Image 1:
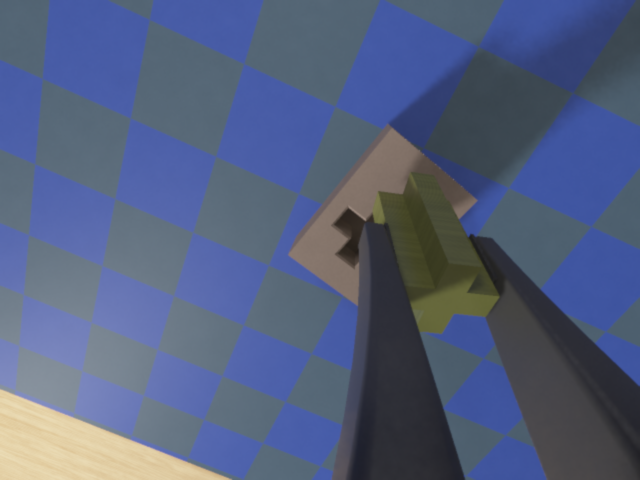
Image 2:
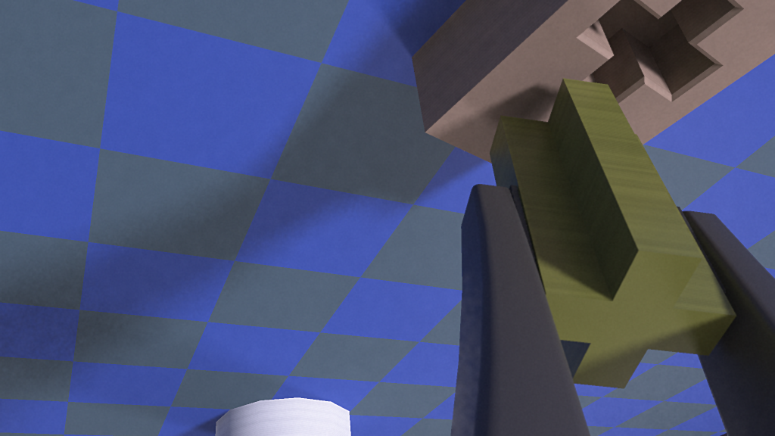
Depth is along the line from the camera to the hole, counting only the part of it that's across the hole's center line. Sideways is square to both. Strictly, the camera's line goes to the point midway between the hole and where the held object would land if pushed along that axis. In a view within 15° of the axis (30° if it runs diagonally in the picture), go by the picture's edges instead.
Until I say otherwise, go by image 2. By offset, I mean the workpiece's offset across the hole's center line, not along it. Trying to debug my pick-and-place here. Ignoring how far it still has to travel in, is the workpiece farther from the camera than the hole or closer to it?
Farther
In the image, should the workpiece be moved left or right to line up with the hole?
Right
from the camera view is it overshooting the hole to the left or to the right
to the left
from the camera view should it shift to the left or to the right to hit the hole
to the right
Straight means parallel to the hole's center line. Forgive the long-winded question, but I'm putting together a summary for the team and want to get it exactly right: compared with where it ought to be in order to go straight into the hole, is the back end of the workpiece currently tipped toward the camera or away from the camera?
Toward
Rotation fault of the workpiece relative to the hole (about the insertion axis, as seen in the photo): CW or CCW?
CCW
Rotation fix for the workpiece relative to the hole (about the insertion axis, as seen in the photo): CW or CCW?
CW
